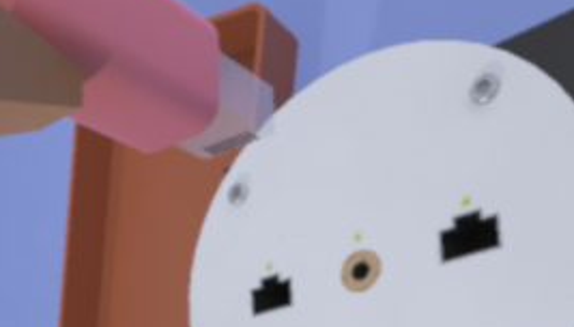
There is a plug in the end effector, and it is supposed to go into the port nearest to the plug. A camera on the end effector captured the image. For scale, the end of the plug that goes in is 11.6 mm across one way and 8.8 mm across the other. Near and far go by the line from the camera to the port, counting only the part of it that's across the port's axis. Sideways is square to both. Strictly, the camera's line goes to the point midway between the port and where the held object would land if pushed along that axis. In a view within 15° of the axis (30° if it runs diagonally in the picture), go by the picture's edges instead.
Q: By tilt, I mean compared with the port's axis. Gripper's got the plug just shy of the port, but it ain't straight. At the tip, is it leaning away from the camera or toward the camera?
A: Away

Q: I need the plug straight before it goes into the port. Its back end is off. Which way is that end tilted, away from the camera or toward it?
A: Toward the camera.

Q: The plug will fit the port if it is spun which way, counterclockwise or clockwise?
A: counterclockwise

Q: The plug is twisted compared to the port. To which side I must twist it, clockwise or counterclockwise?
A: Counterclockwise

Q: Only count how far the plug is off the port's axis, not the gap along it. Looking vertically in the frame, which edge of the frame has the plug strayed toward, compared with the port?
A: The bottom edge

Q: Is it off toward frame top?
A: No

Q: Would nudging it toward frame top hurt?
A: No

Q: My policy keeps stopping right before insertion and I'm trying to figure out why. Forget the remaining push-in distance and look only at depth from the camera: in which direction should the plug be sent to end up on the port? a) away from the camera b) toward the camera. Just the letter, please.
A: a
